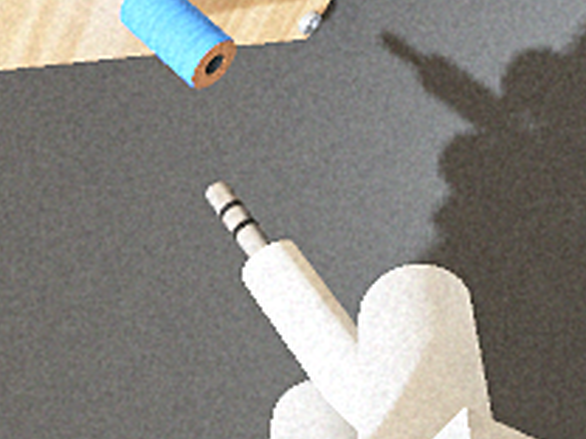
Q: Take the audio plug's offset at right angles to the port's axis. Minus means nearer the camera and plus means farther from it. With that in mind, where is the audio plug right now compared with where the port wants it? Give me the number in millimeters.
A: -5.2 mm
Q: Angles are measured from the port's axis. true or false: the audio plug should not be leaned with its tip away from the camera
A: true
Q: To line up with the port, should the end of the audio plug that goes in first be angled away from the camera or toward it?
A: toward
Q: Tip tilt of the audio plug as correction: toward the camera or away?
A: As correction, the tip should be tilted 17° toward the camera.
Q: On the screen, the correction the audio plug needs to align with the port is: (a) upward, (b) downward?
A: (a) upward
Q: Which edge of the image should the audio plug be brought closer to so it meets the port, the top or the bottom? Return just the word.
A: top
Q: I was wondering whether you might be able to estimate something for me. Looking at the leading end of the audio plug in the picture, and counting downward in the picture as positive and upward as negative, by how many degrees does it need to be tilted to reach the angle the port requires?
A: +8°
